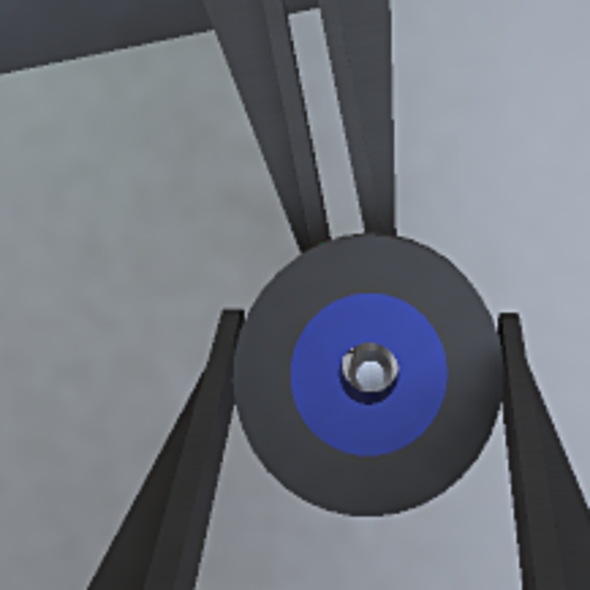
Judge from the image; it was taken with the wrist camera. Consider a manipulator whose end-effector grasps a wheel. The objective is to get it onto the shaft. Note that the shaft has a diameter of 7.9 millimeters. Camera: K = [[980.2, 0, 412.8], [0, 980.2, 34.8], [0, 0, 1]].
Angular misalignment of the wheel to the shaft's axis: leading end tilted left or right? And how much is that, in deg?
0°
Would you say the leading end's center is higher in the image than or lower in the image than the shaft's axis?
higher
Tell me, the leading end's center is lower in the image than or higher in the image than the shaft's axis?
higher
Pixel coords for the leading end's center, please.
(370, 362)
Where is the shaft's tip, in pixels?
(370, 375)
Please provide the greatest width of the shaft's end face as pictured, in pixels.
28
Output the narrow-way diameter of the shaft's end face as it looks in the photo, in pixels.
27
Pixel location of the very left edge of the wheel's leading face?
(242, 362)
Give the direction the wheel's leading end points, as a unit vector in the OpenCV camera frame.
[-0.01, 0.15, 0.99]
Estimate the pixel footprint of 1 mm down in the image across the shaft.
6.0
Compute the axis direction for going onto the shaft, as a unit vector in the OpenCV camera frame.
[-0.02, 0.15, 0.99]
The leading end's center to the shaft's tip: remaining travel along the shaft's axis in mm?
Hard to tell when looking along the axis: roughly 0 to 16 mm. A look from the side would settle it.
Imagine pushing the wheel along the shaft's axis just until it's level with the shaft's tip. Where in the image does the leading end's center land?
(370, 361)
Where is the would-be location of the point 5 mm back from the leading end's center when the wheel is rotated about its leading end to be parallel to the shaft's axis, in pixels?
(369, 367)
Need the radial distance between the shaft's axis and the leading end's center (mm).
2.3
